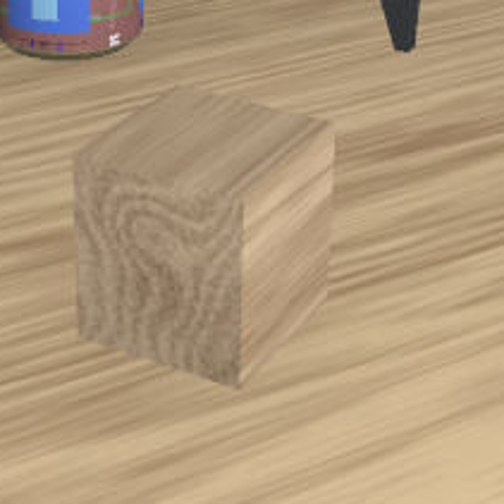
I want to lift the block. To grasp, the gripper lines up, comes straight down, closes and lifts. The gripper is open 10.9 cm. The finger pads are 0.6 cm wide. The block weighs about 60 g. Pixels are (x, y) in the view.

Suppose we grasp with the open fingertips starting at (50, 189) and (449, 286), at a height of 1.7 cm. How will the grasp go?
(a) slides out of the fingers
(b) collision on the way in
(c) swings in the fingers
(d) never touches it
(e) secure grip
e
